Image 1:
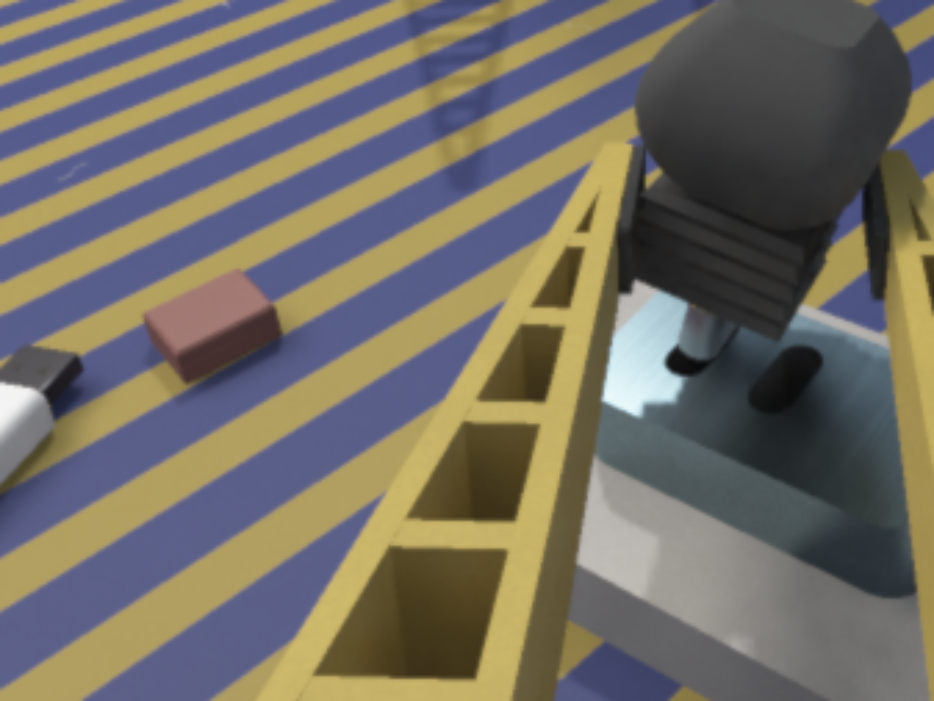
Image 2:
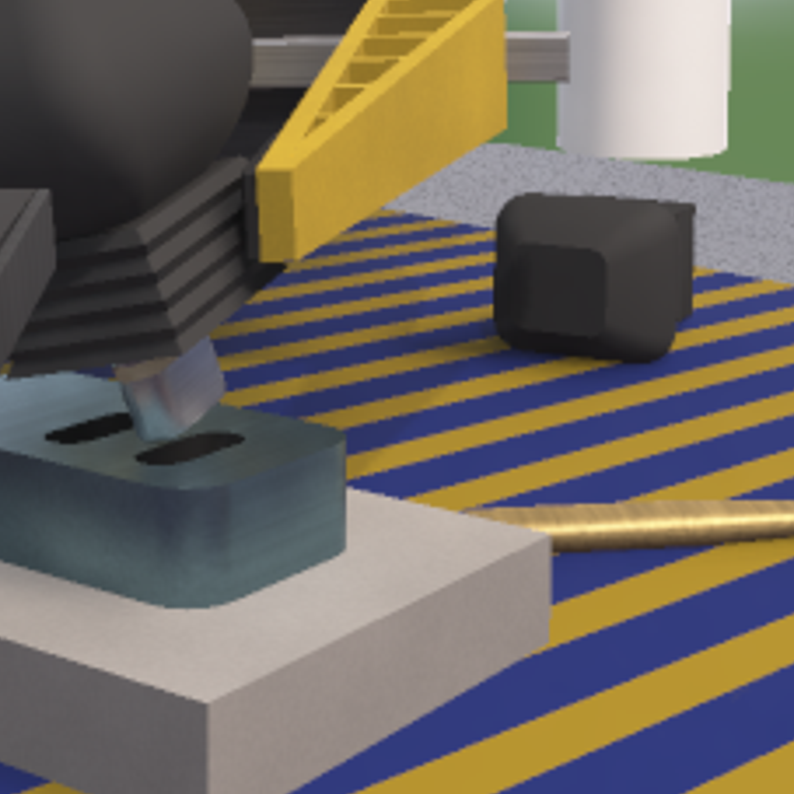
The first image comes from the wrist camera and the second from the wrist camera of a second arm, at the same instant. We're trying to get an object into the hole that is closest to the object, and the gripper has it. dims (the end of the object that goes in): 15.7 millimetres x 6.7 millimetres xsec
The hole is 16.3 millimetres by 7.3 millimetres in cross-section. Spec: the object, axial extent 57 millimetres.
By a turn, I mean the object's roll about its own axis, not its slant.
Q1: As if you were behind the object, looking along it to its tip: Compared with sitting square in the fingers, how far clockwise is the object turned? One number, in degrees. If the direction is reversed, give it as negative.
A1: +18.1

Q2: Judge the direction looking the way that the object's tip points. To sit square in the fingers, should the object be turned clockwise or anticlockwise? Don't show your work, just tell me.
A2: anticlockwise

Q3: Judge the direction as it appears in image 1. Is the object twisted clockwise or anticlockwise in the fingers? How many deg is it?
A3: 18.1° clockwise

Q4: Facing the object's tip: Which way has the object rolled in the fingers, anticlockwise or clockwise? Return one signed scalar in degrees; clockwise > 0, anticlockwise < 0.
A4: -18.1
